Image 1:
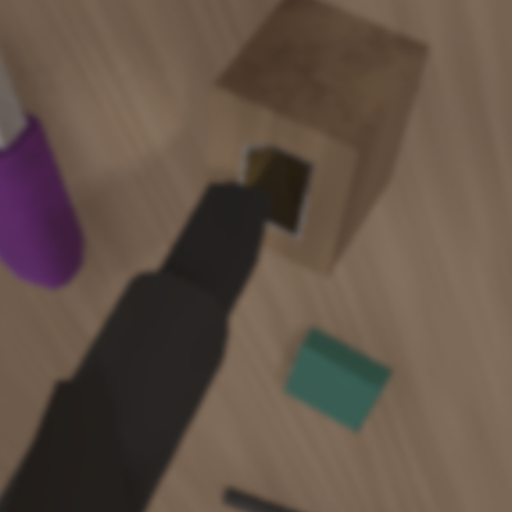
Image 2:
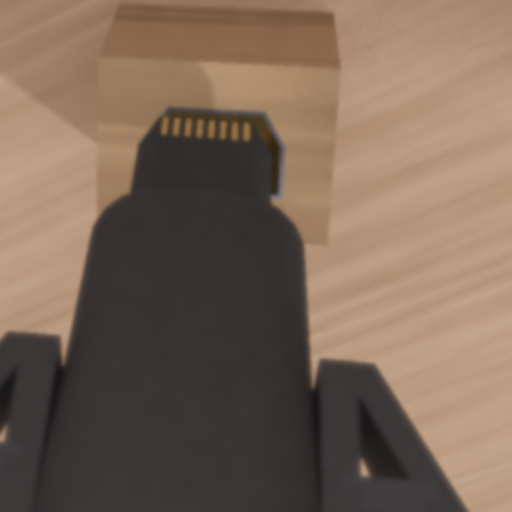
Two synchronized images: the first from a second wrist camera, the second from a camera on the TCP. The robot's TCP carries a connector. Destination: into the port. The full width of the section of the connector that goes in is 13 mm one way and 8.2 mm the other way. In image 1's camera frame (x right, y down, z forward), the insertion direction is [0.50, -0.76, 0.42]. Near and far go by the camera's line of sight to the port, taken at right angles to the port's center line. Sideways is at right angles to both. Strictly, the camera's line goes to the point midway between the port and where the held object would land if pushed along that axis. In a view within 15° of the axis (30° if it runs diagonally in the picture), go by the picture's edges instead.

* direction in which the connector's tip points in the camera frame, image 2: [0.10, -0.44, 0.89]
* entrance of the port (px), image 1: (273, 188)
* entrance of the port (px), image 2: (214, 152)
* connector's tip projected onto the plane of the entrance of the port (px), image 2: (206, 133)

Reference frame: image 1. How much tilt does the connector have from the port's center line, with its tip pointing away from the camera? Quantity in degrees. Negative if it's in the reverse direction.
+3

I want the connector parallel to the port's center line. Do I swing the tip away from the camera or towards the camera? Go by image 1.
towards
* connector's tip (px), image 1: (236, 217)
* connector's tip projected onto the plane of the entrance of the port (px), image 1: (258, 186)

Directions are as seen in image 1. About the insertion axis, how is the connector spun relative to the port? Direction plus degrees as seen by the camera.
CW 2°

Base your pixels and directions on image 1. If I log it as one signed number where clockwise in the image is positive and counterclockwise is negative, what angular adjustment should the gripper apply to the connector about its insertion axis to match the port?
-2°

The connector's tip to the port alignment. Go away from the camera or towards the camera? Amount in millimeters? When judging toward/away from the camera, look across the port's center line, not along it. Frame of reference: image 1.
towards, 1.5 mm

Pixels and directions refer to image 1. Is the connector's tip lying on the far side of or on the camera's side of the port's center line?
far side
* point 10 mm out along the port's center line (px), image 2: (209, 191)
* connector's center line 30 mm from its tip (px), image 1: (133, 401)

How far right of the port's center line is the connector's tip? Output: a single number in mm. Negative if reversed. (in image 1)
-1.7

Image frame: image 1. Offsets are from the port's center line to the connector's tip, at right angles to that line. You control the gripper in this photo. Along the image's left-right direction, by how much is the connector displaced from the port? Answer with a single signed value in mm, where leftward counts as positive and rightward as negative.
+1.7 mm
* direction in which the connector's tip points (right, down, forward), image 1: [0.40, -0.79, 0.46]
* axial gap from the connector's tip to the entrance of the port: 6.1 mm

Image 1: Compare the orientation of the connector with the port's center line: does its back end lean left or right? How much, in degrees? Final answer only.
right, 5°

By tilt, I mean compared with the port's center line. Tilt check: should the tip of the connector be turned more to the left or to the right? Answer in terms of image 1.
right
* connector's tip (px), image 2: (203, 155)

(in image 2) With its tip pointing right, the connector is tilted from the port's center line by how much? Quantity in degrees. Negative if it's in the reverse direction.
-2

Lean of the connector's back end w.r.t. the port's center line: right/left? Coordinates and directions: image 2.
right
